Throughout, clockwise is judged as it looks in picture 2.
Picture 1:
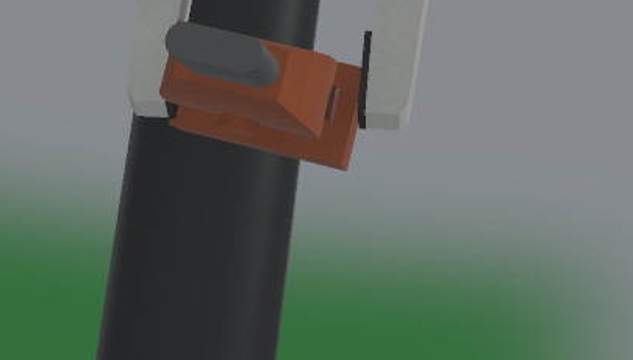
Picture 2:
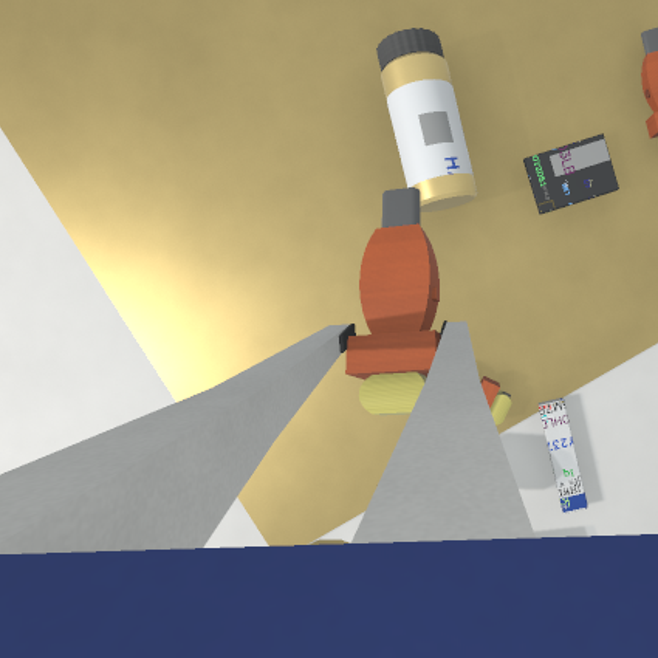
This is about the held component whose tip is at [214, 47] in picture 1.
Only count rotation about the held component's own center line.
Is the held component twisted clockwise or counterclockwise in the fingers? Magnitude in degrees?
10° counterclockwise

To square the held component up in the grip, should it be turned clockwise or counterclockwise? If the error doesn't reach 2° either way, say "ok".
clockwise
